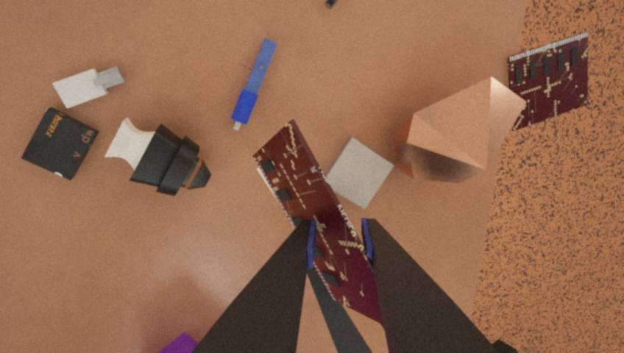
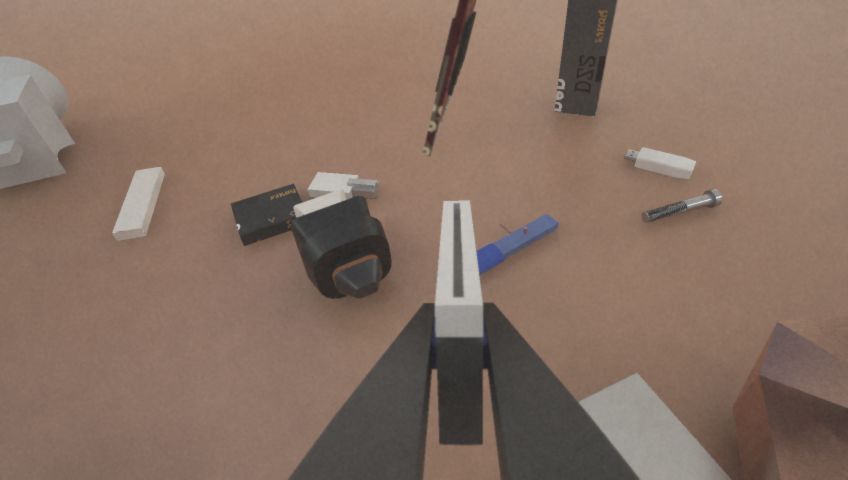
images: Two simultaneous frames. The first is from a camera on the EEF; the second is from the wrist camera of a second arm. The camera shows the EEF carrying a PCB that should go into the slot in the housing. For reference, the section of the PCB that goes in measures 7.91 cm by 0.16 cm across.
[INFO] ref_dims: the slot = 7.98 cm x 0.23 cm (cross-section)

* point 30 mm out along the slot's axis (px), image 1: (305, 230)
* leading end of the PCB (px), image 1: (294, 227)
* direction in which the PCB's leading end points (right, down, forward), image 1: [-0.33, 0.12, 0.94]
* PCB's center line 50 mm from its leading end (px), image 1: (335, 229)
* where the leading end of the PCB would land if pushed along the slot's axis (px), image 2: (445, 233)
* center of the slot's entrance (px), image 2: (457, 237)
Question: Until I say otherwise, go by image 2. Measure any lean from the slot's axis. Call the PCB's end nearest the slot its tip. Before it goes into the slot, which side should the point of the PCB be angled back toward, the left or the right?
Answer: It should be angled back toward the right.
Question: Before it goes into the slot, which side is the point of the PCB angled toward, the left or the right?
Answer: It's angled toward the left.
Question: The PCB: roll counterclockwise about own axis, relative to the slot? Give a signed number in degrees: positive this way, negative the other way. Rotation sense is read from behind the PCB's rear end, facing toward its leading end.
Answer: -3
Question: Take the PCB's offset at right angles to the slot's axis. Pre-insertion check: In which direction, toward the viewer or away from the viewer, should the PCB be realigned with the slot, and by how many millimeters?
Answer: Toward the viewer, 4.0 mm
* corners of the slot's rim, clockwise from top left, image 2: (453, 204), (460, 203), (464, 295), (452, 295)
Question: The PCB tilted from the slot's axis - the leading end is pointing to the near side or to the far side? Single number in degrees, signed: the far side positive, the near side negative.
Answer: 9
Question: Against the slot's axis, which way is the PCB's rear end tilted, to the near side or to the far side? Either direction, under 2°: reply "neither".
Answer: near side
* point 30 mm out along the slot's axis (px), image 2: (455, 127)
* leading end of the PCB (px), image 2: (442, 113)
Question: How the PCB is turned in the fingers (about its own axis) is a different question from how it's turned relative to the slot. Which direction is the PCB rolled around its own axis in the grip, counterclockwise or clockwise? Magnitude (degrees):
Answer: counterclockwise, 30°
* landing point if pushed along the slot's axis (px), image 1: (296, 225)
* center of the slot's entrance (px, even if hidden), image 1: (304, 228)
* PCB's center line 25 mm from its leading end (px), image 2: (467, 12)
